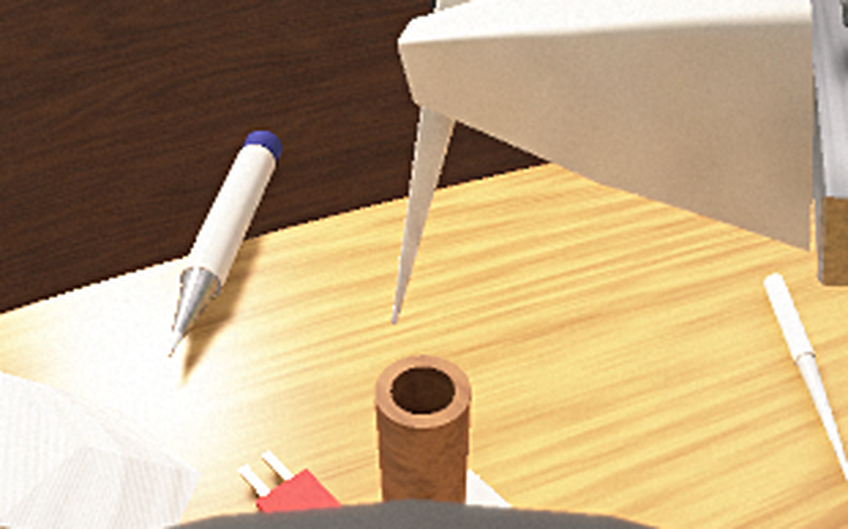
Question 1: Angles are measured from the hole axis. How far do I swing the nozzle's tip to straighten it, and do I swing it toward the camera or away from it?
2.0°, away from the camera
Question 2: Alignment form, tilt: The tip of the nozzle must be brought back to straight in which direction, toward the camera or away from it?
The tip must be brought back 2.0° away from the camera.
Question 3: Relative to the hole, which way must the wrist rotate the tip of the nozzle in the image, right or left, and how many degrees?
Right, 10.4 degrees
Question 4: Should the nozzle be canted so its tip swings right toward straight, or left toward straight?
Right
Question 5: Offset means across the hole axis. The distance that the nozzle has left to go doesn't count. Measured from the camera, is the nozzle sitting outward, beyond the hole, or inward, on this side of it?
Outward
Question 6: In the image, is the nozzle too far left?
Yes
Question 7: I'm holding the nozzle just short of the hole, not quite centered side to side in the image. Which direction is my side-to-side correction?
Rightward.
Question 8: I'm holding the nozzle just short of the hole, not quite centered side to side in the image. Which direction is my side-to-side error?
Leftward.
